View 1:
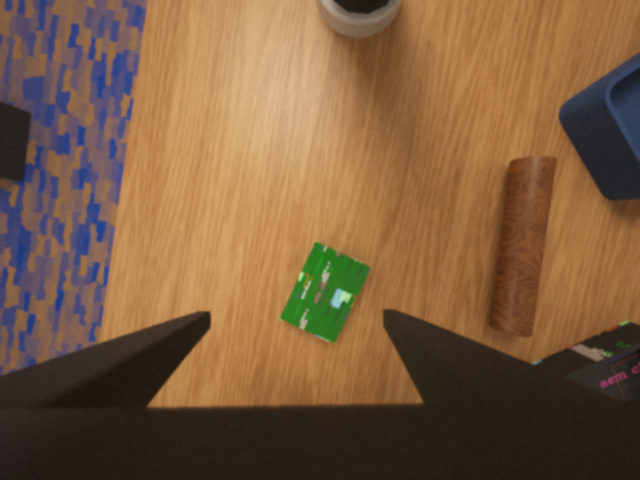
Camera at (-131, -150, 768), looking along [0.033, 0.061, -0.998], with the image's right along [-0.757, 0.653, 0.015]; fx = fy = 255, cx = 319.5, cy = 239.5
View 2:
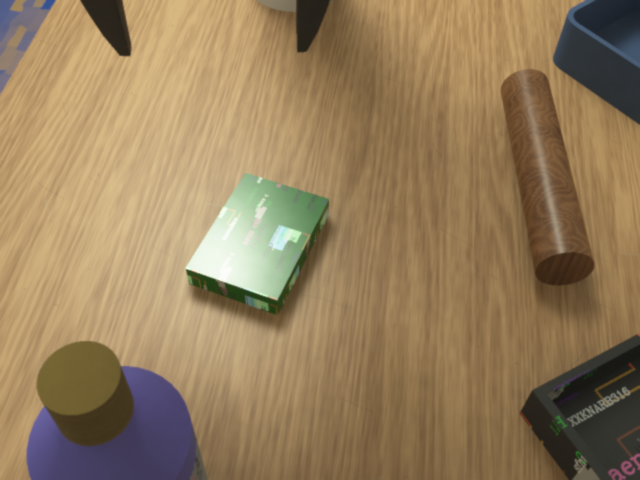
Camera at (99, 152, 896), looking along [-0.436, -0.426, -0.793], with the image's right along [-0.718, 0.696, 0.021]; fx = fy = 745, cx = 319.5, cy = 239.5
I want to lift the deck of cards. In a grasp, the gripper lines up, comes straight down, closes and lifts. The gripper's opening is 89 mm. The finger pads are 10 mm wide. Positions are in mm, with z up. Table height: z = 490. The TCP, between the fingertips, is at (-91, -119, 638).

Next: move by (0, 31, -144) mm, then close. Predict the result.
It's held firmly, and lifts cleanly.

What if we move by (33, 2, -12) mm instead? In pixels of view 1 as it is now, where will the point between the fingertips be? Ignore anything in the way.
(257, 349)

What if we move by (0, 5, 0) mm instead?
(303, 325)

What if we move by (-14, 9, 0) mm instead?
(328, 313)

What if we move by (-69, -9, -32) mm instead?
(374, 219)

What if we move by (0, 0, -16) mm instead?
(299, 308)

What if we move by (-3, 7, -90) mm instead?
(312, 283)

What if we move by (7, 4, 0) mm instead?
(293, 332)
